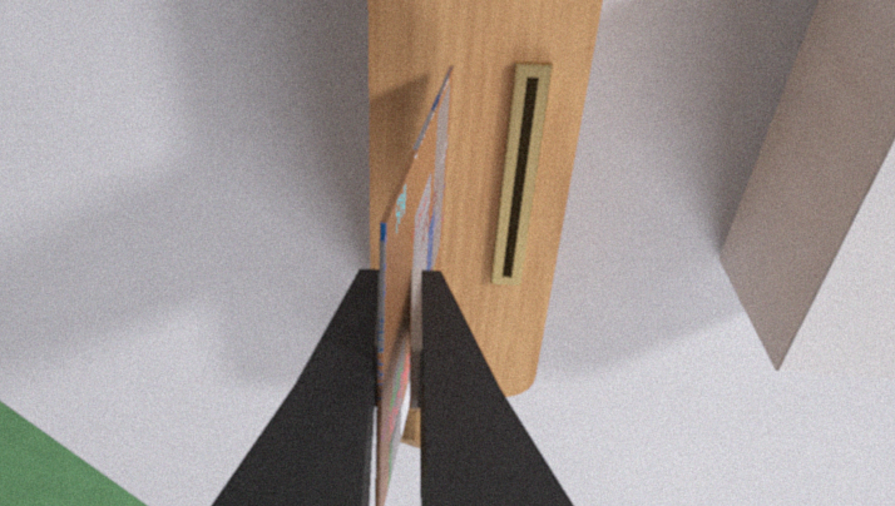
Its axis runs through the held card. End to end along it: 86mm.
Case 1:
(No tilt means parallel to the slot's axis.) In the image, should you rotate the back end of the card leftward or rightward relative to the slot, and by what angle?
Rightward, 5°

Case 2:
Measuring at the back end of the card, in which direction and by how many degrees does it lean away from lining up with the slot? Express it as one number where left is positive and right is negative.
+5°

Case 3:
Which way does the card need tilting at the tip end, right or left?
Left

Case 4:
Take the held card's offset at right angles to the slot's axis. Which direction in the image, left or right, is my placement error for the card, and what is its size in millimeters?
Left, 18 mm

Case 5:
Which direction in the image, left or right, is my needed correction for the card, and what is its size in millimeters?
Right, 18 mm

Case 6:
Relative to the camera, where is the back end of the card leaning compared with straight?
Toward the camera

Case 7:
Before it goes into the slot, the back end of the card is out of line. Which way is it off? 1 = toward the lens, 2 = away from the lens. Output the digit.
1

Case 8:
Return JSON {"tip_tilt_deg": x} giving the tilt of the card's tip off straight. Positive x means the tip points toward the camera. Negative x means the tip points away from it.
{"tip_tilt_deg": -8}

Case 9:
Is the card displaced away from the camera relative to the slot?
No
